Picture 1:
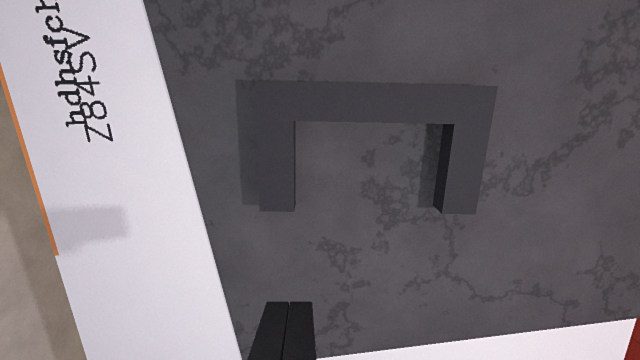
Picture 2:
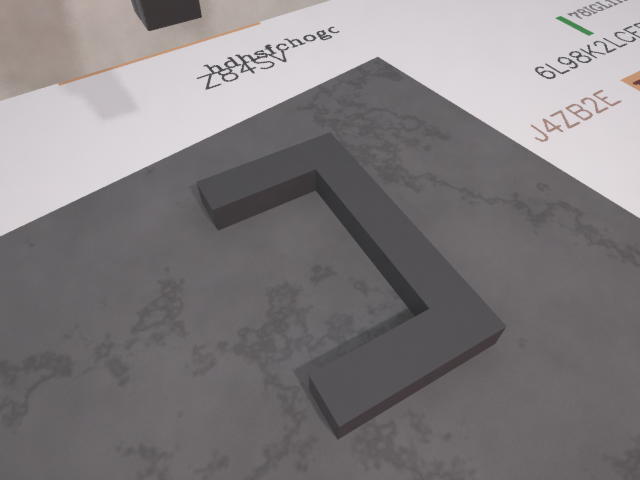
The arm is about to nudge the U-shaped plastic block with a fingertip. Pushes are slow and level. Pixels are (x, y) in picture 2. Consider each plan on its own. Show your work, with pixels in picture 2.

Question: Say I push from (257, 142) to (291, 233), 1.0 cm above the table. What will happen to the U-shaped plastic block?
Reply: Center of mass: (352, 247)
Looking along the push, its line passes 3.0 cm right of the center of mass.
Pushing on the right turns it counterclockwise.
Answer: It slides, and turns counterclockwise by about 10° (seen from above).

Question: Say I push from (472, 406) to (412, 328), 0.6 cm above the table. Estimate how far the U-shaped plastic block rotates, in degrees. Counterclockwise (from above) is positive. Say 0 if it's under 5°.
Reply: Center of mass: (352, 247)
The line of the push goes through the center of mass.
That leaves almost no lever to turn it.
Answer: 0

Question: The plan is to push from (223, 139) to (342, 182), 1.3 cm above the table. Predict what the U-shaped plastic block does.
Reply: Center of mass: (352, 247)
Looking along the push, its line passes 3.9 cm left of the center of mass.
Pushing on the left turns it clockwise.
Answer: It slides, and turns clockwise by about 10° (seen from above).

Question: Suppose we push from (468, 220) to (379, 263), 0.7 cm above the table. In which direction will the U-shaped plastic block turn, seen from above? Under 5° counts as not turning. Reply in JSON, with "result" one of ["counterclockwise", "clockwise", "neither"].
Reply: Center of mass: (352, 247)
Looking along the push, its line passes 1.6 cm left of the center of mass.
Pushing on the left turns it clockwise.
Answer: {"result": "clockwise"}

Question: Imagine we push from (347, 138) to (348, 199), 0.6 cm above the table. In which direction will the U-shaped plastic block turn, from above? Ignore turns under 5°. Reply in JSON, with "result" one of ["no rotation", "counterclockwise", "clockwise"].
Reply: Center of mass: (352, 247)
Looking along the push, its line passes 0.2 cm right of the center of mass.
The fingertip meets that side 59° from head-on, so it slides along it, and the force ends up right of the center of mass.
That turns it counterclockwise.
Answer: {"result": "counterclockwise"}

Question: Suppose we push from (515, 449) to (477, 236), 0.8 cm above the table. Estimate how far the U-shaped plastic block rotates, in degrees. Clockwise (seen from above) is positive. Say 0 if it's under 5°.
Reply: Center of mass: (352, 247)
Looking along the push, its line passes 7.0 cm right of the center of mass.
Pushing on the right turns it counterclockwise.
Answer: -27
